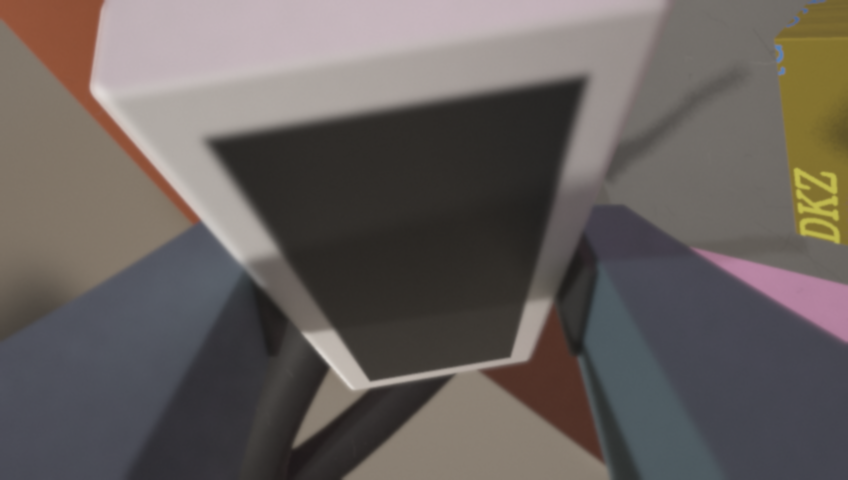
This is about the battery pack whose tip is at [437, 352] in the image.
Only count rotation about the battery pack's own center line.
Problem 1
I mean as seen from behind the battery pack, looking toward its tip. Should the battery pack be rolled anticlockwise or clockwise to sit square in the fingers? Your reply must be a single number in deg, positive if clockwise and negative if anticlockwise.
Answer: 9
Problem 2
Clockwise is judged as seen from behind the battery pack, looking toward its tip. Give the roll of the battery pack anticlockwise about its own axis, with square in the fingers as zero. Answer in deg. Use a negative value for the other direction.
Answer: 9
